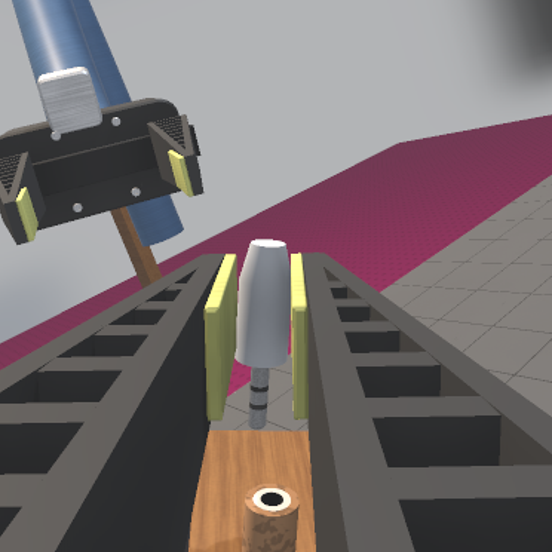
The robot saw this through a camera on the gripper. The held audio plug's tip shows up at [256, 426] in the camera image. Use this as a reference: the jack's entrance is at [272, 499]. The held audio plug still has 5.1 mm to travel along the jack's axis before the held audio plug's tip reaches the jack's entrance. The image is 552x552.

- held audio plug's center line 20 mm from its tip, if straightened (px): [262, 326]
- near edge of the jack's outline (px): [271, 506]
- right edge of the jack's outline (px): [283, 500]
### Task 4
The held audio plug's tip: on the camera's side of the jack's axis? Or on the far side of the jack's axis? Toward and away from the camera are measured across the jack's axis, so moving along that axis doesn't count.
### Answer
far side
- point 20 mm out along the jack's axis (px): [279, 388]
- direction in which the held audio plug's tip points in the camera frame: [-0.07, 0.99, 0.14]
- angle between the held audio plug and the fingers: 90°
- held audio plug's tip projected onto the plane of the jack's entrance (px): [255, 451]
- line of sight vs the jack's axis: 57°
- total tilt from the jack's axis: 0°
